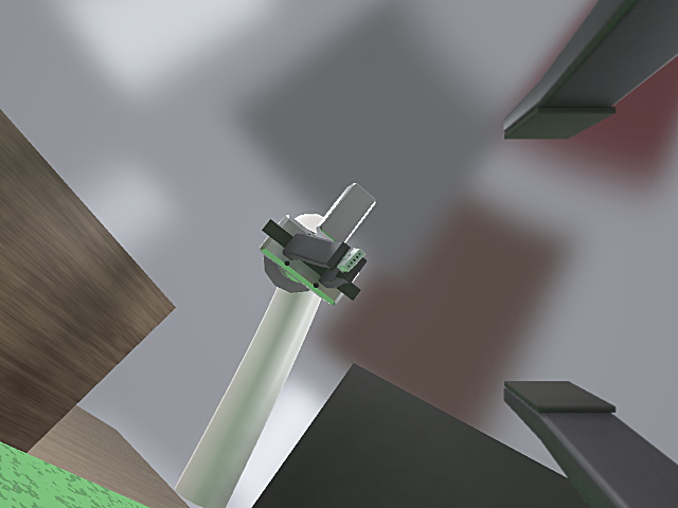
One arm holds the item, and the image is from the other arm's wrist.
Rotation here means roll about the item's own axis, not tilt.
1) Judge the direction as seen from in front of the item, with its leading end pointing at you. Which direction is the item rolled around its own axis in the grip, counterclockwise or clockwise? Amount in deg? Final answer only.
clockwise, 6.8°
